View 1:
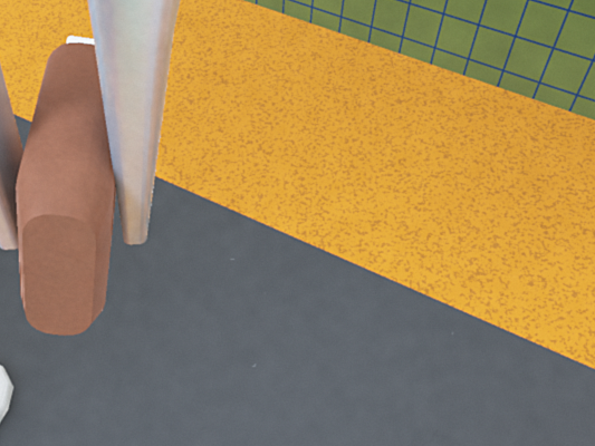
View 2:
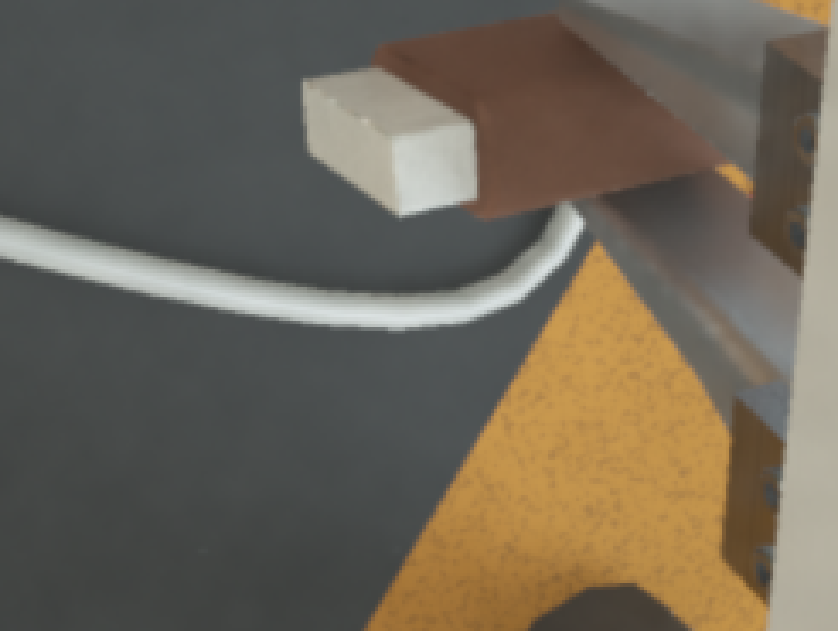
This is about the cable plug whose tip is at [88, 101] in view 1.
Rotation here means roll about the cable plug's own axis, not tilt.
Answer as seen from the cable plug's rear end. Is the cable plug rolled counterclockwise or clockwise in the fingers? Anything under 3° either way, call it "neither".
clockwise

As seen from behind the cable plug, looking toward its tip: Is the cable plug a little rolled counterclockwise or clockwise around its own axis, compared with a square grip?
clockwise

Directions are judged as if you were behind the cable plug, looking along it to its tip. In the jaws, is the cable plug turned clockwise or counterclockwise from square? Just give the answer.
clockwise
